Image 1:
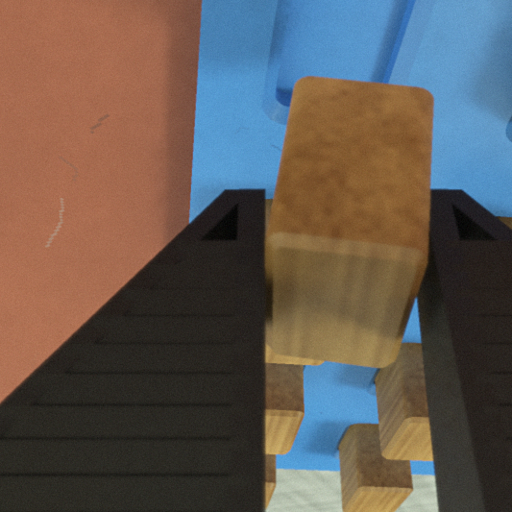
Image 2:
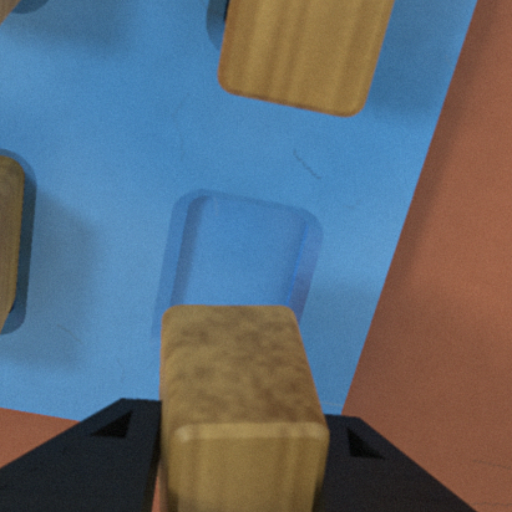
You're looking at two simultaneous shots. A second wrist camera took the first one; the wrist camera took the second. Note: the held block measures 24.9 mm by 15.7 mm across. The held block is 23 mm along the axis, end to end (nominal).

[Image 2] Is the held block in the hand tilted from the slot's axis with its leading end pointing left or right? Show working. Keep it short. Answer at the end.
Leading end at (222, 385)
20 mm back along its center line: (240, 499)
If it were straight, that would be at (212, 502)
The difference has a component of 28.0 px right
At about 9.46 px/mm, that's 28.0 / 9.46 = 3.0 mm
Its back end leans asin(3.0 / 20) = 9° that way, so its leading end points left
=> Left

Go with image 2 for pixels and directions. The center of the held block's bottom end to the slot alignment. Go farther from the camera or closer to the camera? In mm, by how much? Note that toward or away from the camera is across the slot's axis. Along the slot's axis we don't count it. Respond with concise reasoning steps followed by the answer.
Image 2: leading end at (222, 385), slot at (232, 291)
Image 1: leading end at (354, 151), slot at (343, 52)
Let g be the gap along the axis, d the offset away from image 2's camera, and s the offset to the right in image 2
s ≈ -0.2 mm
In image 2 it looks 11.7 mm out along the axis: 0.54 g + 0.84 d = 11.7
In image 1 it looks 11.9 mm out along the axis: 0.64 g - 0.76 d - 0.12 s = 11.9
Solving: g = 19.9 mm, d = 1.1 mm
=> 1.1 mm closer

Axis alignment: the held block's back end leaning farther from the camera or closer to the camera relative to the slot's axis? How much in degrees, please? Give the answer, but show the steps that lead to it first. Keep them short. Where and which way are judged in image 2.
Leading end at (222, 385)
20 mm back along its center line: (240, 499)
If it were straight, that would be at (212, 502)
The difference has a component of 3.5 px closer to the camera
At about 6.81 px/mm, that's 3.5 / 6.81 = 0.5 mm
Its back end leans asin(0.5 / 20) = 1° that way, so its leading end points farther from the camera
=> 1° closer

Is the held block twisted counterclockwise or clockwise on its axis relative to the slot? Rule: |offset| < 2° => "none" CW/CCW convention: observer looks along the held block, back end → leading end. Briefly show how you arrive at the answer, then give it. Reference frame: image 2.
Across its leading end, its midline runs from (166, 386) to (278, 385)
Matched to the slot, that would run from (167, 380) to (277, 390)
So it's rolled about 7° counterclockwise
=> Counterclockwise

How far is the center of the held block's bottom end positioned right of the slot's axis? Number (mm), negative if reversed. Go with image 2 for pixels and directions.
-0.2
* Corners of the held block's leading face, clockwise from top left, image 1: (303, 75), (427, 88), (397, 214), (297, 202)
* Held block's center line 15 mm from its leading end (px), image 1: (343, 250)
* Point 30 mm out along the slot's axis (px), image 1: (358, 221)
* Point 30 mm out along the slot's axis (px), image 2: (220, 433)
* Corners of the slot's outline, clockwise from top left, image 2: (189, 199), (312, 223), (271, 373), (160, 353)
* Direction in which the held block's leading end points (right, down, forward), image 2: [-0.13, -0.54, 0.83]
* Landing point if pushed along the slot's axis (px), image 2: (231, 298)
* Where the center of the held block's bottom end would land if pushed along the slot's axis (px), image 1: (345, 46)
